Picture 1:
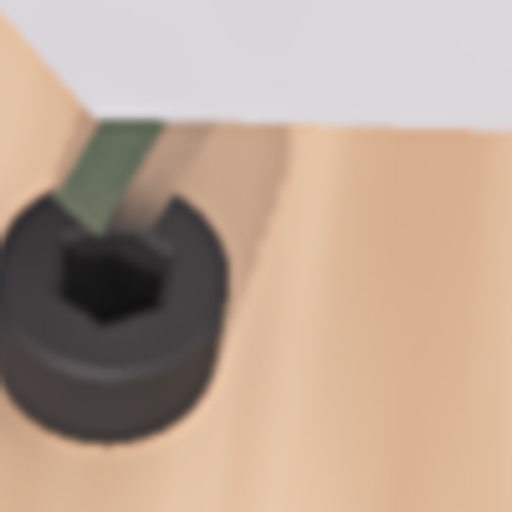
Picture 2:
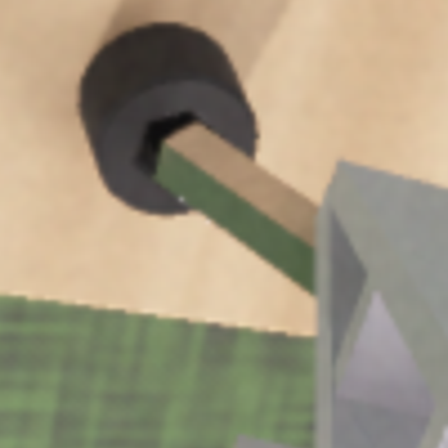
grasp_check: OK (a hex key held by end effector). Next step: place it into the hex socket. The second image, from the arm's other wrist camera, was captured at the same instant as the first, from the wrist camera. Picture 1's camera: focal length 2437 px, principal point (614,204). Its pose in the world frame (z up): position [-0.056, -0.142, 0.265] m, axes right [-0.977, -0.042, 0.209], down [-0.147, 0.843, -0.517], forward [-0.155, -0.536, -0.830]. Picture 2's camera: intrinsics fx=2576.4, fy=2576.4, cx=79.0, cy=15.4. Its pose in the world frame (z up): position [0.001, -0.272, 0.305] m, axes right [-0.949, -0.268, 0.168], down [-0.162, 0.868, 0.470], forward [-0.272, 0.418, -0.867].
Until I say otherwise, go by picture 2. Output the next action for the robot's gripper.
Swing the hex key's rear end 21° left, pivoting on its tip. Move the hex key 2 mm away from the camera. Then push it straight in.
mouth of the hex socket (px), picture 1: (112,271)
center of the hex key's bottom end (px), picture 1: (103,196)
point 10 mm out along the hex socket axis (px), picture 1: (121,152)
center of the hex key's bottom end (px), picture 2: (185,159)
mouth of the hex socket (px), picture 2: (178,148)
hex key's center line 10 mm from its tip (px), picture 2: (274,222)
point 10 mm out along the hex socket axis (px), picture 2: (211,234)
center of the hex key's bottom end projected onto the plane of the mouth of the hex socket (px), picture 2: (173,127)
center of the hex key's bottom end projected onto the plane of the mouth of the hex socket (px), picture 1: (100,240)
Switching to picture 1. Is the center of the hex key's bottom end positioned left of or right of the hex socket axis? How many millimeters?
left, 1 mm
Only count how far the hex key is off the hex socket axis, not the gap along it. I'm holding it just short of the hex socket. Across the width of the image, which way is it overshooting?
To the left.
